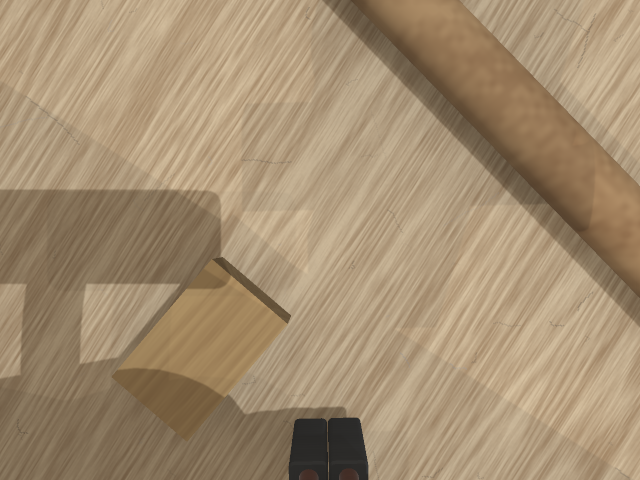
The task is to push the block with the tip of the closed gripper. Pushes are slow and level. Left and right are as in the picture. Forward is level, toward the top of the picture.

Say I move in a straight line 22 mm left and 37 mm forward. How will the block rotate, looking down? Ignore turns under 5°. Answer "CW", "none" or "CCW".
CCW
